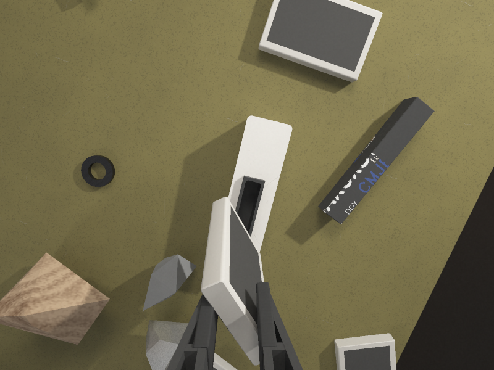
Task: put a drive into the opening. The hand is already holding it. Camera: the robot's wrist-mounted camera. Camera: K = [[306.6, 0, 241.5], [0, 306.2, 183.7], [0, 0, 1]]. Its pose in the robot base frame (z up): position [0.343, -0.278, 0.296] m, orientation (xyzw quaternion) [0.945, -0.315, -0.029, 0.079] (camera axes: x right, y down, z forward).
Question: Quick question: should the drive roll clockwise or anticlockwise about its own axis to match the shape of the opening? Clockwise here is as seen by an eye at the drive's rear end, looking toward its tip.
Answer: Clockwise
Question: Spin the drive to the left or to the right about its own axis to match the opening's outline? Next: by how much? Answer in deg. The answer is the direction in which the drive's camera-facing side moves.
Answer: Right, 40°
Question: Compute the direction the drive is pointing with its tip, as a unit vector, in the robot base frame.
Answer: [0.11, 0.20, -0.97]
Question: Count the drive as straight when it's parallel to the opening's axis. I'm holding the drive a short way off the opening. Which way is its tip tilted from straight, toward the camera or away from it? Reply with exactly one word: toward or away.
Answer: toward
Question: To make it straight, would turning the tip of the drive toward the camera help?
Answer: No
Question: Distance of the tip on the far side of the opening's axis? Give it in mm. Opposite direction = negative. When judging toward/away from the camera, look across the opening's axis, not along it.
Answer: 4.1
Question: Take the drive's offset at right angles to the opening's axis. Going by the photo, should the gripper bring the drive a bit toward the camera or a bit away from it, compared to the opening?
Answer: A bit toward the camera, 4.1 mm.
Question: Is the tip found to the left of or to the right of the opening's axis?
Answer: Left
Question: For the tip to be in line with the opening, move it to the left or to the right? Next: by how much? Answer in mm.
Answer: Right, 6.2 mm
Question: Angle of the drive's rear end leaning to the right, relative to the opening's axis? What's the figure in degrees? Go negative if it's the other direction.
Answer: 2
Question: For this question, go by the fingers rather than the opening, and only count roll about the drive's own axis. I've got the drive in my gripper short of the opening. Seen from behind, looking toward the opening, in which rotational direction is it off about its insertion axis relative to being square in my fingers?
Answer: Counter-clockwise
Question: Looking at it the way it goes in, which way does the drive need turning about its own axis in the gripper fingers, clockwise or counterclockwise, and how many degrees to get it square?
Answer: 25° clockwise
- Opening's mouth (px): (245, 215)
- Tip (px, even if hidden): (237, 229)
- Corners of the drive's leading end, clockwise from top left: (212, 202), (226, 196), (260, 254), (247, 260)
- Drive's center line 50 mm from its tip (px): (238, 271)
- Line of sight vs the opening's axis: 15°
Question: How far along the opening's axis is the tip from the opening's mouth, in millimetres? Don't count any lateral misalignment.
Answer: Unclear from this far: roughly 10 to 38 mm. A closer look would settle it.
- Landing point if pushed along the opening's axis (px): (238, 219)
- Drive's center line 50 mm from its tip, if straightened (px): (235, 255)
